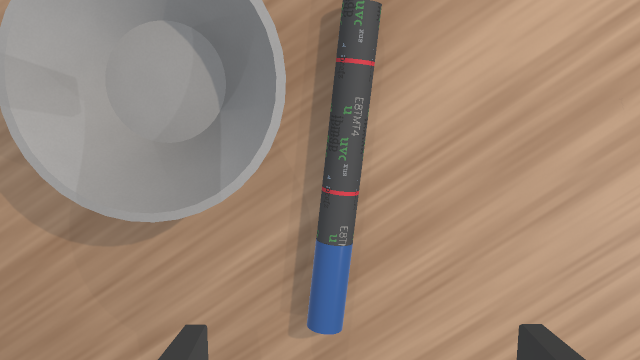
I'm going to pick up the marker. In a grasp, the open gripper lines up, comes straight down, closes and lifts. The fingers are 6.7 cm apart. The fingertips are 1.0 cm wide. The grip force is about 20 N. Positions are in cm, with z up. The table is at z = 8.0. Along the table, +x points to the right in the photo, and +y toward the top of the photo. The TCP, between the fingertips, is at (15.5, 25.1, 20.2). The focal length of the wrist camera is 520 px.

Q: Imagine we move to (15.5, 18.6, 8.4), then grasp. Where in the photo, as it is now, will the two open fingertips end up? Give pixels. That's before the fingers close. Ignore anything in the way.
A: (266, 351) and (411, 351)

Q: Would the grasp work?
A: No
